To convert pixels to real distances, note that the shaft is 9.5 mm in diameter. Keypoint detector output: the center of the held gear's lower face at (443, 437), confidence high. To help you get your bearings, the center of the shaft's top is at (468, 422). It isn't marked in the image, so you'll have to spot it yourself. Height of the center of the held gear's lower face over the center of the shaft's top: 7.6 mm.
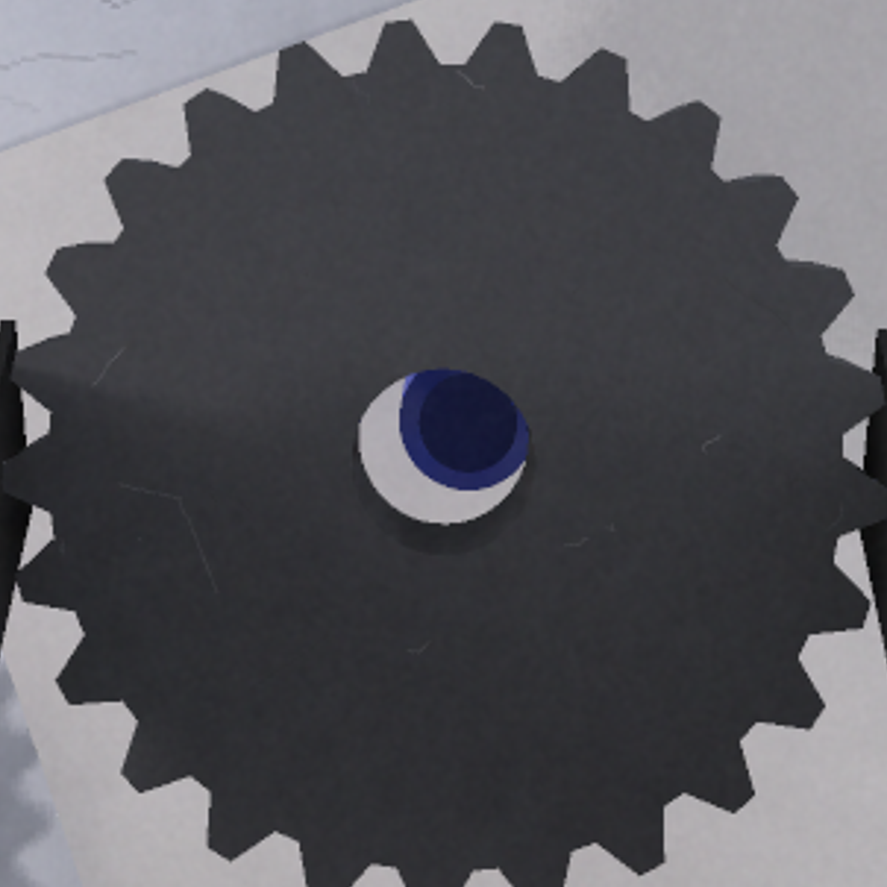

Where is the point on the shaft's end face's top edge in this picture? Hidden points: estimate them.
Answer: (468, 373)
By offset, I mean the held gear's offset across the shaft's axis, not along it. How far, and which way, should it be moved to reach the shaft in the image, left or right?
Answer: 1.7 mm right
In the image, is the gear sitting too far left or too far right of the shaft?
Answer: Left
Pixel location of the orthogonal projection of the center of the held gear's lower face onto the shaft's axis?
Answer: (469, 434)
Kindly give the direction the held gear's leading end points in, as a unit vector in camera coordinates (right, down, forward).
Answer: [0.03, 0.09, 1.00]
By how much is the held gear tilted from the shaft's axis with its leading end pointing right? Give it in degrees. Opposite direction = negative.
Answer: 0
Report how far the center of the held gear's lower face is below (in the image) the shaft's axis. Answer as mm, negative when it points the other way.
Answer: 0.2
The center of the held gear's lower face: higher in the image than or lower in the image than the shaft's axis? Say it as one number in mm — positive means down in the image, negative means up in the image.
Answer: 0.2
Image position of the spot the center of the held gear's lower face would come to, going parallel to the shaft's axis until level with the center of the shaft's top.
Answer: (443, 426)
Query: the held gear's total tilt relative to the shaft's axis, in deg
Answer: 0°
